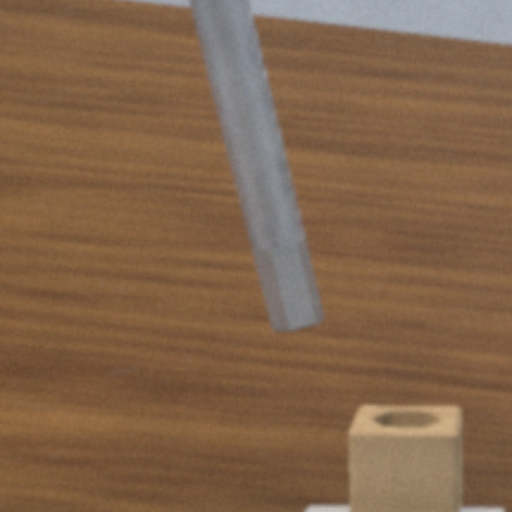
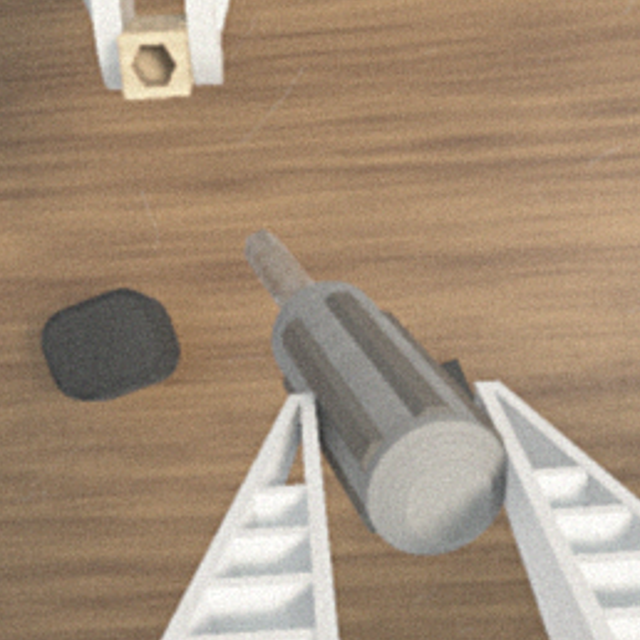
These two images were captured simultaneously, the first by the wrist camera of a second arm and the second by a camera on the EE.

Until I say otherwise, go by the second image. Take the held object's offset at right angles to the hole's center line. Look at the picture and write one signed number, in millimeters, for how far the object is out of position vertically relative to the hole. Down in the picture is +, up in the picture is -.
+28 mm
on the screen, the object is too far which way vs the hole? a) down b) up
a
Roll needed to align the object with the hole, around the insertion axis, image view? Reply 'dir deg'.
cw 21
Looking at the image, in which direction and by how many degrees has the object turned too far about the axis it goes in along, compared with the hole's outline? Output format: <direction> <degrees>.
counterclockwise 21
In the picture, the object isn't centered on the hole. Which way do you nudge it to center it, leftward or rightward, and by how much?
Leftward, 16 mm
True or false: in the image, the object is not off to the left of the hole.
True
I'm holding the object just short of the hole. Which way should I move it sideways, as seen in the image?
Left.
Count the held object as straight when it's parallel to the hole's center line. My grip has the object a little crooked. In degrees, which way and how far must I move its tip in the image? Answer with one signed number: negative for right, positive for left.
-12°
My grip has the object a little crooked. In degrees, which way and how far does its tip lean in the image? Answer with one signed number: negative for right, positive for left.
12°
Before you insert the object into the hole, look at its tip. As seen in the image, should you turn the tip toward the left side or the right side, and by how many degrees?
The right side, 12 degrees
